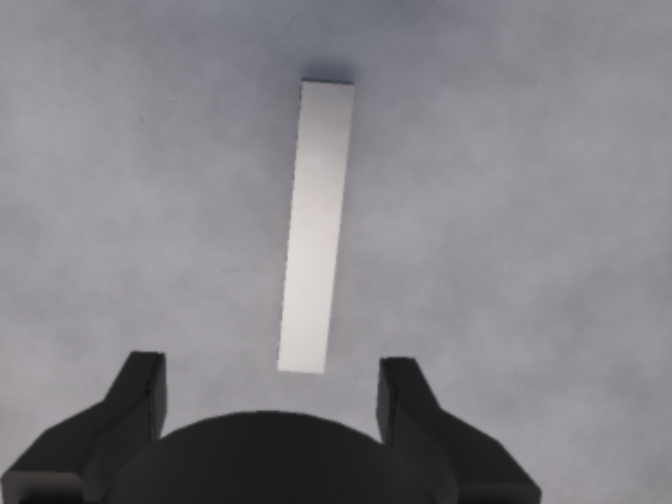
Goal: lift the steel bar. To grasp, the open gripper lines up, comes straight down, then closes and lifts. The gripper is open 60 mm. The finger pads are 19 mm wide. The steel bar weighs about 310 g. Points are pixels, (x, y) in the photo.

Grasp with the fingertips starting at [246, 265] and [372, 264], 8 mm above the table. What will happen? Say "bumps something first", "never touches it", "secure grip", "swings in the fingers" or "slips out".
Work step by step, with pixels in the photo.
Way in: clear.
The fingers overlap it by 4 mm from their tips.
Width at the pads: 23 mm
Once gripped, the pads press on it head-on.
Weight: about 310 g
Center of mass: [313, 232], 16 mm horizontally from the middle of where it's gripped
The pads can hold that.
Answer: secure grip
